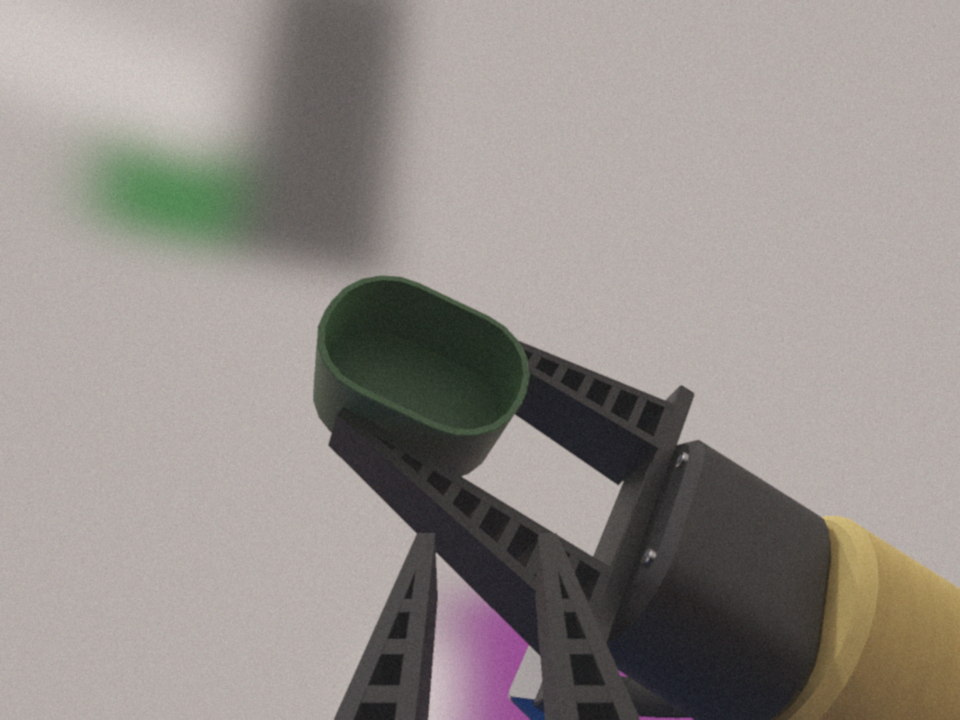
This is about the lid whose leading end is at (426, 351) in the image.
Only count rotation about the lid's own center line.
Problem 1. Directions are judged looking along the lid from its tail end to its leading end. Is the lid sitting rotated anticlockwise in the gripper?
No
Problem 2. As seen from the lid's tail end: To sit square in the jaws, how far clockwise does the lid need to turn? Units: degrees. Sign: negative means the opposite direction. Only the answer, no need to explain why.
-7.7
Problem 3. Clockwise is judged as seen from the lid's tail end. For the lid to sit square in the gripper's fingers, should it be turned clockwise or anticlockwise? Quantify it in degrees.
Anticlockwise, 7.7 degrees
